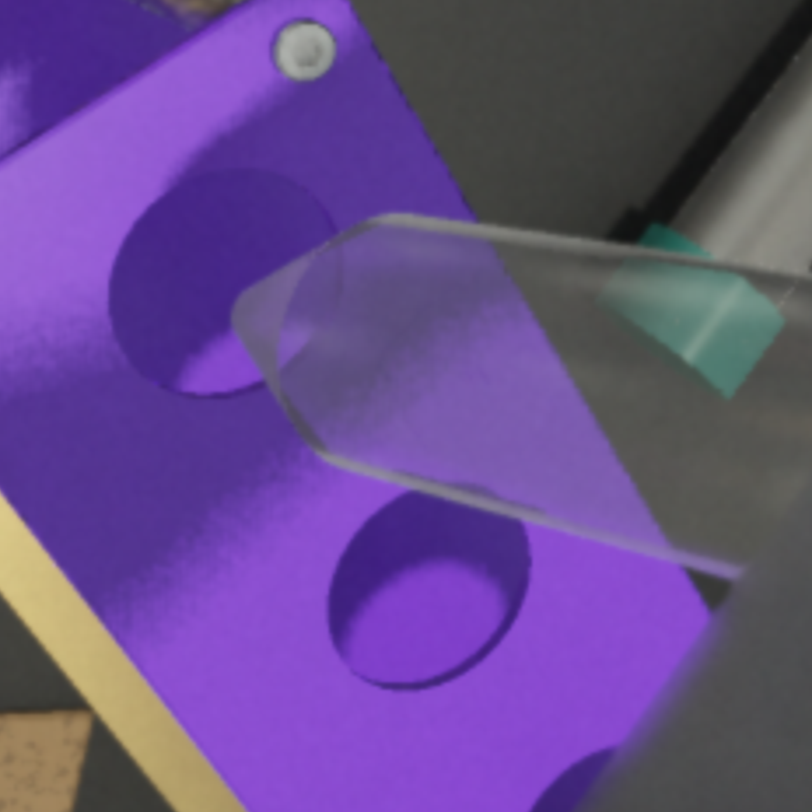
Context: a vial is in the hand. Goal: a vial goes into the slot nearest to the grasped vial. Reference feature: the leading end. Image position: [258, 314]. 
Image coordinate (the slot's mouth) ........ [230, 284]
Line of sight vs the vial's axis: 34°
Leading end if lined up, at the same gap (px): [275, 317]
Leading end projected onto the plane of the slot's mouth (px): [213, 281]
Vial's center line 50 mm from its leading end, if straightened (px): [562, 542]
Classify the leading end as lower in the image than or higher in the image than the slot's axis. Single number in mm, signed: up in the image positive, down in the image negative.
0.5
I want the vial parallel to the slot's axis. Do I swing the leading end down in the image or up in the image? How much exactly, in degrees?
Up, 5°
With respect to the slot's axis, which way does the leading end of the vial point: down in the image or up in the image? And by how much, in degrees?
Down, 5°
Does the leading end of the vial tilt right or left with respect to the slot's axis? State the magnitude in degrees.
Left, 14°
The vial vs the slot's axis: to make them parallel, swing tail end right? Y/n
No
